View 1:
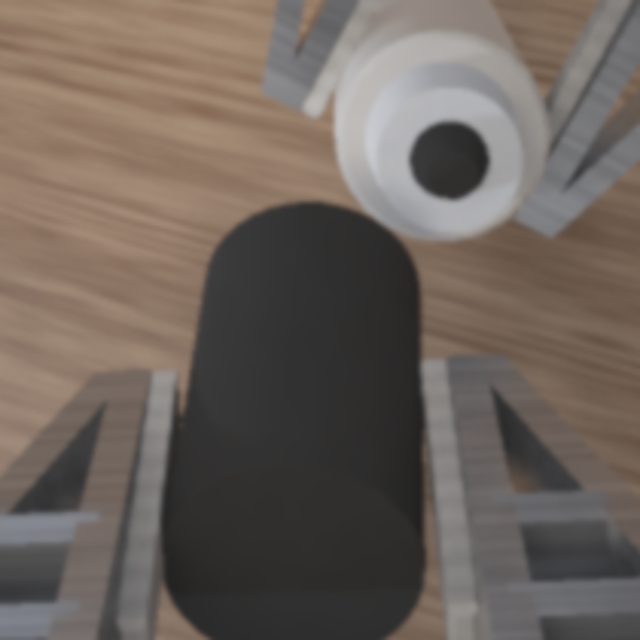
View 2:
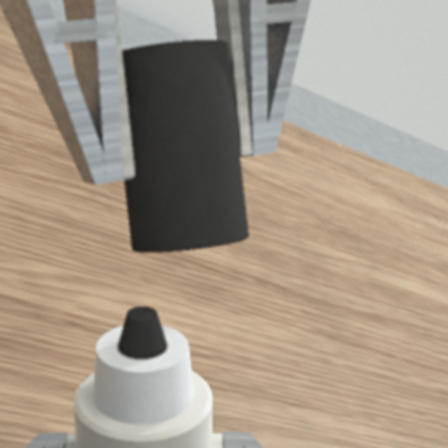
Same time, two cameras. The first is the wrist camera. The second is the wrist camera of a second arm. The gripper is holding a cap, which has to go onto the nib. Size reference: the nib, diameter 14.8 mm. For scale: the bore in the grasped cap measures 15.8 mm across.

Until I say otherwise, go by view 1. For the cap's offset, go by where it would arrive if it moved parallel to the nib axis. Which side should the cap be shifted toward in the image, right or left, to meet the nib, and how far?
Right, 13.2 mm

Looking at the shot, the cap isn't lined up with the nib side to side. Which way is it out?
Left

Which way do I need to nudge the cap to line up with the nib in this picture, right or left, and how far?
Right, 13.2 mm

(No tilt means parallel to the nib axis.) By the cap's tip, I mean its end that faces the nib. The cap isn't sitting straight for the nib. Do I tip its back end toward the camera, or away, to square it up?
Toward

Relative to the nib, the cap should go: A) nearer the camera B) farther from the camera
A

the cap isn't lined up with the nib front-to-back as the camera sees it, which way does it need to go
forward, toward the camera

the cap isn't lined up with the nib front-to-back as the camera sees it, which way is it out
back, away from the camera

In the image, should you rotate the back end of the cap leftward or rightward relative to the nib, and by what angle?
Rightward, 4°

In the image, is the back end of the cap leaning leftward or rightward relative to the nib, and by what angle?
Leftward, 4°

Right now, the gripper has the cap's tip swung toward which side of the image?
Right
